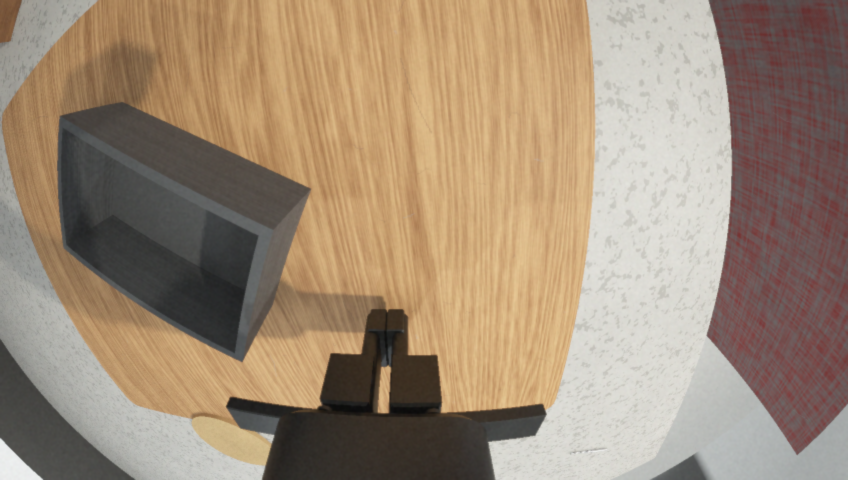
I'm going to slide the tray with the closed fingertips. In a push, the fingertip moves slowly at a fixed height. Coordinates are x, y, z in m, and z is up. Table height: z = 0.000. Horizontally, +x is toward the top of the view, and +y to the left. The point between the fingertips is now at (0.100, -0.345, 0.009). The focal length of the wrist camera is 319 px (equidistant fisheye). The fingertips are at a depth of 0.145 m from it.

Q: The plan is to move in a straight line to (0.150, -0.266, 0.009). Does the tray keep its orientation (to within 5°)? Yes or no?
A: Yes

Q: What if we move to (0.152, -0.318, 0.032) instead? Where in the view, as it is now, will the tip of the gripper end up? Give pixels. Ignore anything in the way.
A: (294, 253)
